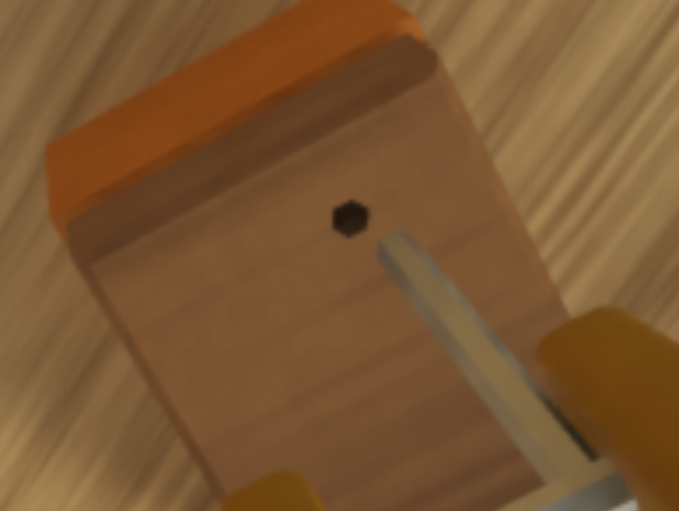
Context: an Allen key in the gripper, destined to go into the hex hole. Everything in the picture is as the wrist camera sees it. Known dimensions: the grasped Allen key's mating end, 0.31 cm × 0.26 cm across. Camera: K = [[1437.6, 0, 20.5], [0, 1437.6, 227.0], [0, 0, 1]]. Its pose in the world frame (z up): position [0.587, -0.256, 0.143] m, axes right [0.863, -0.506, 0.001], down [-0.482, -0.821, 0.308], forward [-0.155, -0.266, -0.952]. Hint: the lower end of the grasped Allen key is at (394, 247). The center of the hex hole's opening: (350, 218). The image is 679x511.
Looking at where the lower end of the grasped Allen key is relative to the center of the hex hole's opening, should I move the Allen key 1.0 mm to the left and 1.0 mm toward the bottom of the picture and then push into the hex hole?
Yes. It's already straight, so go ahead.
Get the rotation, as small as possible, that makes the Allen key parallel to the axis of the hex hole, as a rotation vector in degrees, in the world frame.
[-2, -1, 0]
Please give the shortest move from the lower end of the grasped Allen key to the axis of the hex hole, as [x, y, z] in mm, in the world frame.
[-1.3, -0.4, 0.0]
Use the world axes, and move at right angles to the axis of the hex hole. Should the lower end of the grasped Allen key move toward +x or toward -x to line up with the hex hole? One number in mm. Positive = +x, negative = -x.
-1.3
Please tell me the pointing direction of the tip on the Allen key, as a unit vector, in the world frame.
[-0.01, 0.04, -1.00]
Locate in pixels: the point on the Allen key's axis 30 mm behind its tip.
(545, 436)
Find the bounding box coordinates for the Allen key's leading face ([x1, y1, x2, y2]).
[376, 229, 412, 265]
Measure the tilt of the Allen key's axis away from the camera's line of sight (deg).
26°
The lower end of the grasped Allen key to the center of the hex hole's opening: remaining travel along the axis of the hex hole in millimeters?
10.2 mm
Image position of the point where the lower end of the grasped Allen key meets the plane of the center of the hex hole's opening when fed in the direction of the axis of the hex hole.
(363, 207)
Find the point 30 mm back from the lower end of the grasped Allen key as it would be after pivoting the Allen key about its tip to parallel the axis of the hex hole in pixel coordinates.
(530, 423)
